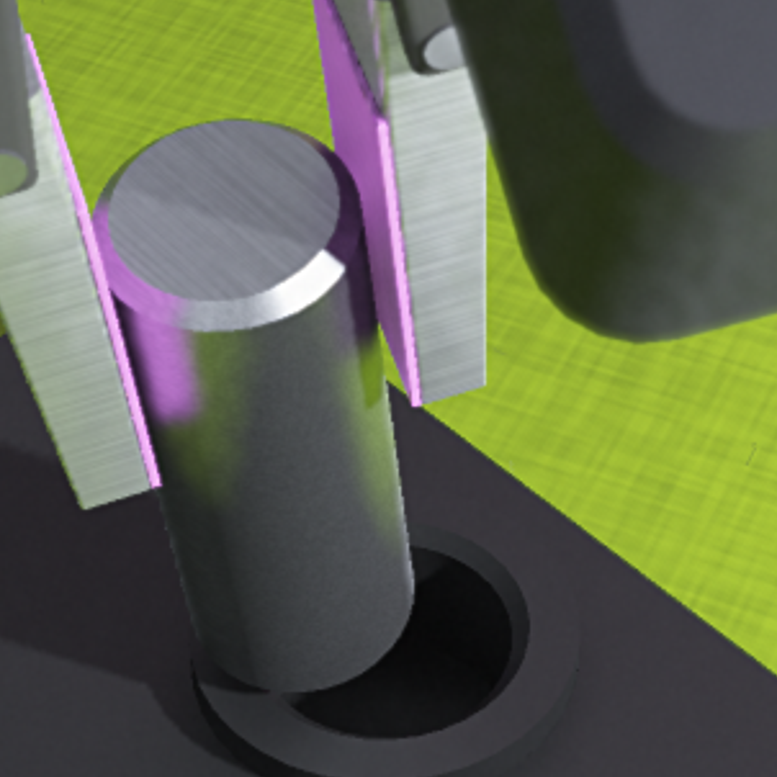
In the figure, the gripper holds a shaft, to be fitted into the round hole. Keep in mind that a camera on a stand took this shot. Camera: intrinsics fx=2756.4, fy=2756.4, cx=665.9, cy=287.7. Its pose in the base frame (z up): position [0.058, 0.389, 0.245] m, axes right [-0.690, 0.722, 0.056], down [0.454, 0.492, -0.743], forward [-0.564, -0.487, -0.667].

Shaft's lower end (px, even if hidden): [303, 601]
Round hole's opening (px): [385, 626]
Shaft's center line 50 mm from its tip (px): [245, 316]
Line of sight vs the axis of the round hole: 41.1 degrees
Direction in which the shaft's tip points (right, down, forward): [0.00, 0.60, 0.80]
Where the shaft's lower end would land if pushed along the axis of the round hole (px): [304, 624]

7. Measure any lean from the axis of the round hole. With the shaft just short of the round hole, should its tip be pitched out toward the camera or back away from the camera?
Out toward the camera

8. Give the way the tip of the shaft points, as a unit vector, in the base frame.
[-0.18, -0.10, -0.98]

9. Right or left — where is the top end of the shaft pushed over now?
It is pushed over to the left.

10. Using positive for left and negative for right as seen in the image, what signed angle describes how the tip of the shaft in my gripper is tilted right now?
-4.3°

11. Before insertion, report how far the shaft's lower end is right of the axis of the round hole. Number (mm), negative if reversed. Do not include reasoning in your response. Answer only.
-8.4

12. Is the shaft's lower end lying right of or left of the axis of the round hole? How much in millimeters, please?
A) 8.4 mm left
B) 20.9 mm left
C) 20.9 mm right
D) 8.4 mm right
A

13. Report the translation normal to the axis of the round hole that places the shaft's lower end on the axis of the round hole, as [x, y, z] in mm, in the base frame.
[-6.0, 6.0, 0.0]

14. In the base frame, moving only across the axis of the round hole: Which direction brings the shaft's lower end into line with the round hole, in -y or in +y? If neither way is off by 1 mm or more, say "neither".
+y

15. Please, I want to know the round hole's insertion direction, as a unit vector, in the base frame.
[0.00, 0.00, -1.00]
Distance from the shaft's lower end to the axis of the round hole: 8.4 mm
